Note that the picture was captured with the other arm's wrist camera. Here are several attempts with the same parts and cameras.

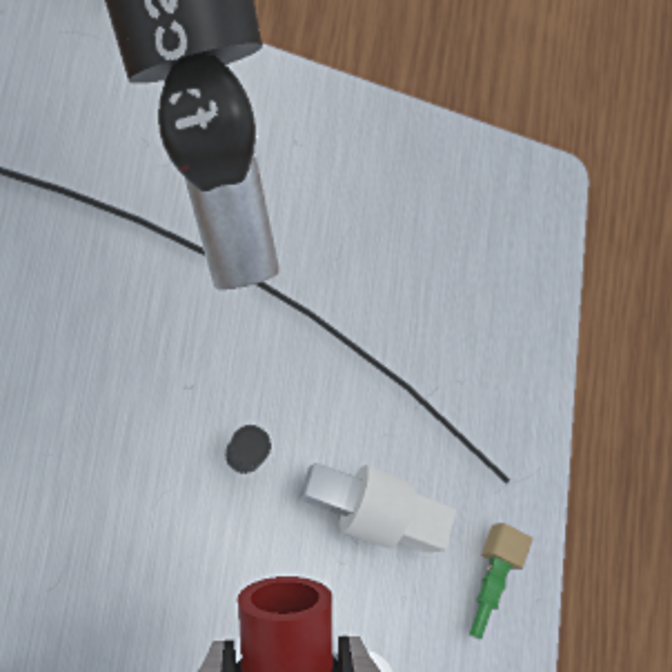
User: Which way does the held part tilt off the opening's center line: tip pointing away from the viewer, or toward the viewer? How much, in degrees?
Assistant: Away, 11°
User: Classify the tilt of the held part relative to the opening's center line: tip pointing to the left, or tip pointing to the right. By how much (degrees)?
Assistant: Right, 11°
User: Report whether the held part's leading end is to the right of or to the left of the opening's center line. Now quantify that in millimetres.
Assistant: Left, 4.9 mm

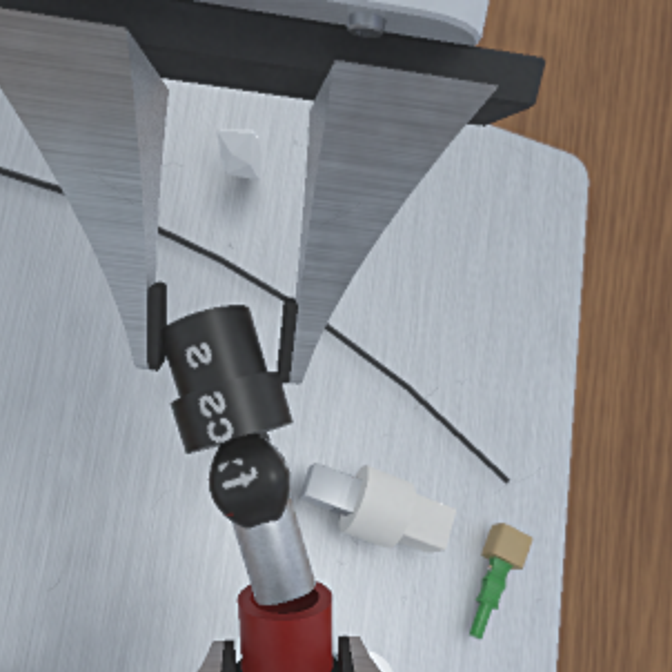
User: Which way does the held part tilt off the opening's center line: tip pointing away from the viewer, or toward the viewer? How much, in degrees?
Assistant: Toward, 13°
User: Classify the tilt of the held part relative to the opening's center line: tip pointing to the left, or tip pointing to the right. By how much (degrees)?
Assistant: Right, 15°
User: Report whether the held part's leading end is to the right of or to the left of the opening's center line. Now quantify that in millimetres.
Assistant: Right, 0.3 mm

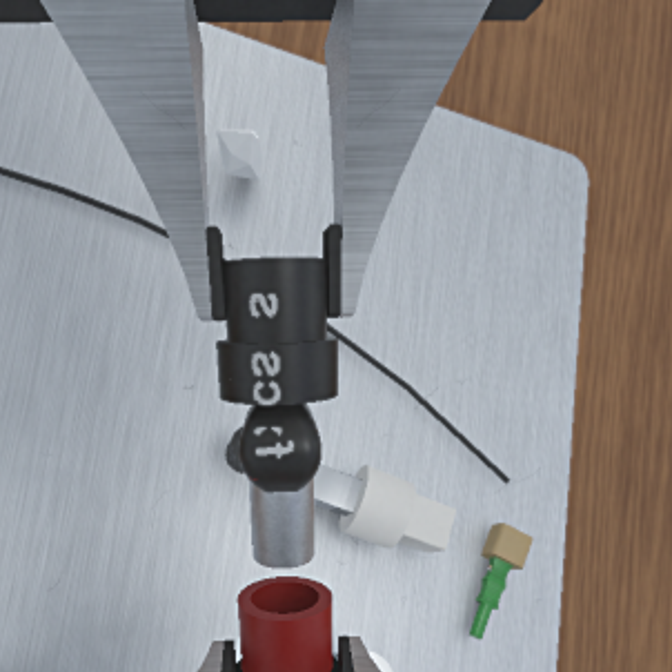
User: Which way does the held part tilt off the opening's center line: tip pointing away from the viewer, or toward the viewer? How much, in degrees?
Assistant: 0°
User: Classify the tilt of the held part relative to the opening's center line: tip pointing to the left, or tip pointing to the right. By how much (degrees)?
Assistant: 0°
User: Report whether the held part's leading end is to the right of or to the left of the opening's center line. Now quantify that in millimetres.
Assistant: 0.0 mm

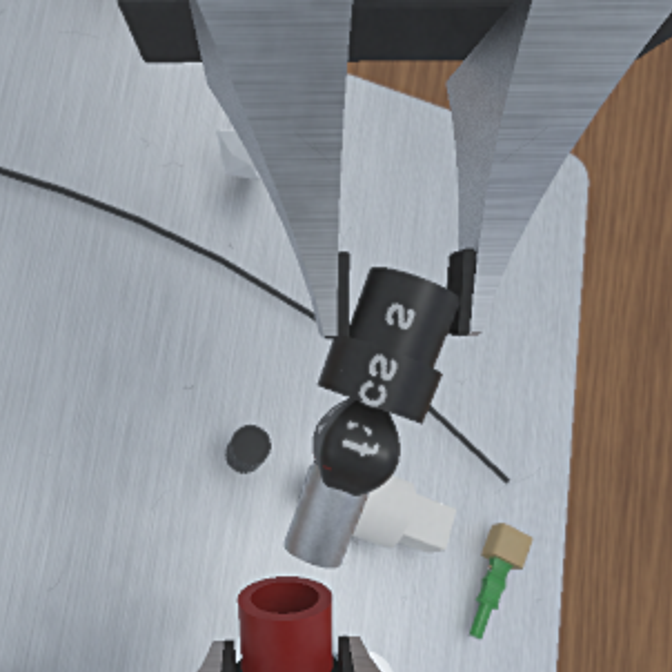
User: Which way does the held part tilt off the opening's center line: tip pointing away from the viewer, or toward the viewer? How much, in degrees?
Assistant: Toward, 6°
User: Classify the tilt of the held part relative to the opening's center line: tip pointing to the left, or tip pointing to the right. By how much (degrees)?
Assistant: Left, 21°
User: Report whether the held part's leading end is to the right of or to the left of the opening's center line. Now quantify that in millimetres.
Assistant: Right, 5.6 mm

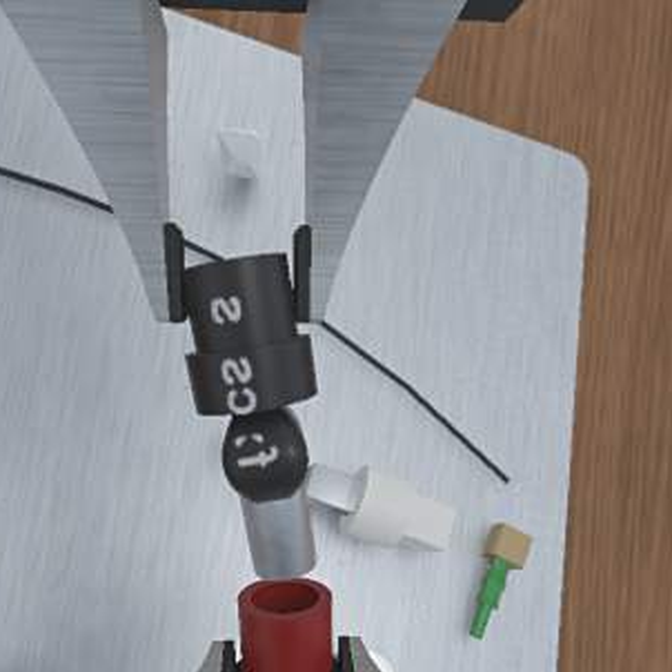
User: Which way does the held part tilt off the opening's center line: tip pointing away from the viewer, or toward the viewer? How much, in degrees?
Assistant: 0°
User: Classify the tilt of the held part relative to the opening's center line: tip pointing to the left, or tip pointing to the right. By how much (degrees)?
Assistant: Right, 7°
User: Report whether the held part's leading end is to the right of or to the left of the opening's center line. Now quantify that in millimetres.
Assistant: Right, 0.3 mm

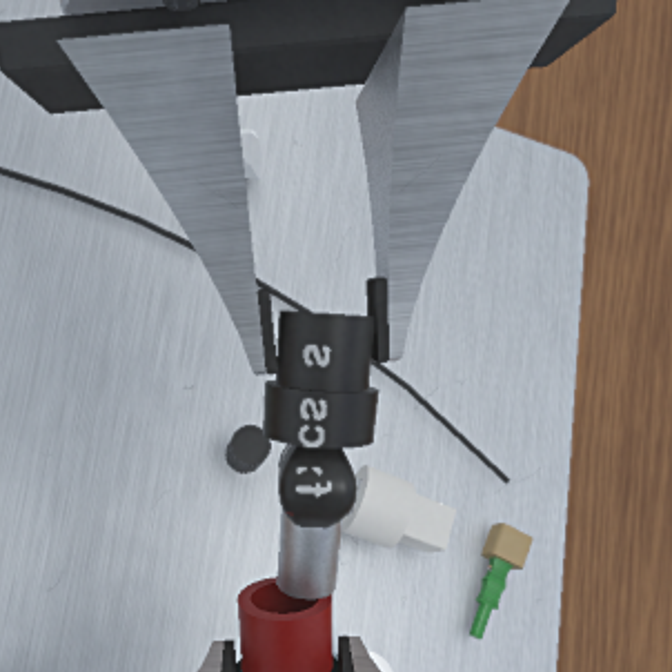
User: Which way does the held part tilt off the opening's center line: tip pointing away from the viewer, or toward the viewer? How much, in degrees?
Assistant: Toward, 2°
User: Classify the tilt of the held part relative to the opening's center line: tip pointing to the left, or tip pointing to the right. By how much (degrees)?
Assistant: Left, 5°
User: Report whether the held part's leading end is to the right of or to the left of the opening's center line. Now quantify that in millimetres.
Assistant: Right, 4.5 mm

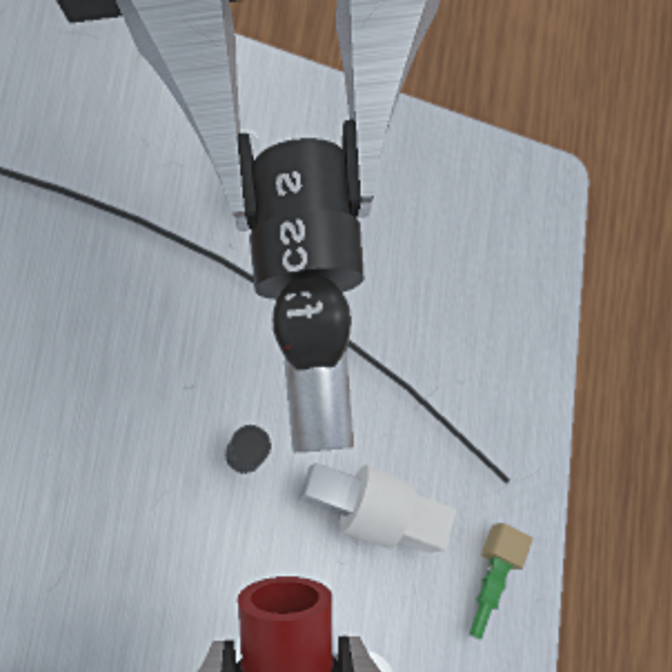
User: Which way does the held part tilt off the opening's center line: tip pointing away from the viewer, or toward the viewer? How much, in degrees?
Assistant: Toward, 13°
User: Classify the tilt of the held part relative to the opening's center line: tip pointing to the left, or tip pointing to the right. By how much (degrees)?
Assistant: Right, 4°
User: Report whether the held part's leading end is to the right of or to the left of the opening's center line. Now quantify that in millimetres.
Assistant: Right, 8.3 mm

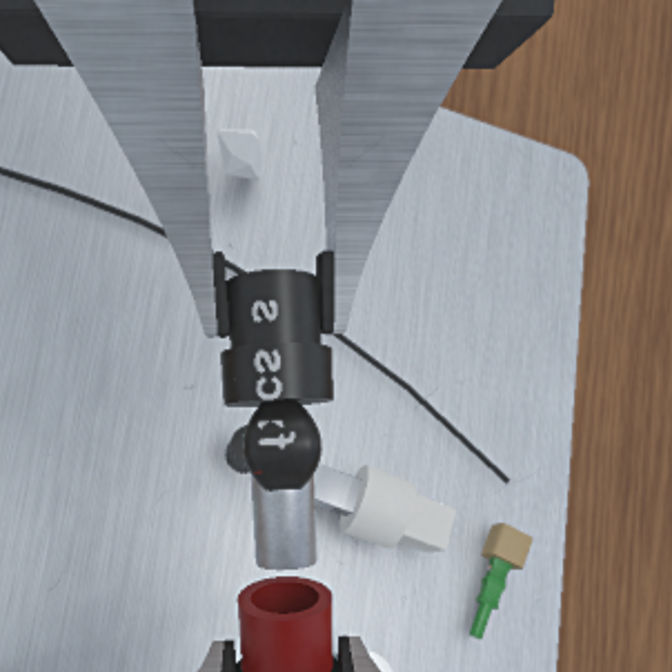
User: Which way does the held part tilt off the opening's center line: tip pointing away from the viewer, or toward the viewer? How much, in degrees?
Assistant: Toward, 13°
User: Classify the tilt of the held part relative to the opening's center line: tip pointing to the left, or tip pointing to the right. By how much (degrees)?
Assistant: Right, 1°
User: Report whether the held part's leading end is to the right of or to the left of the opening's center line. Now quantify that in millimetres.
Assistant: Right, 0.5 mm
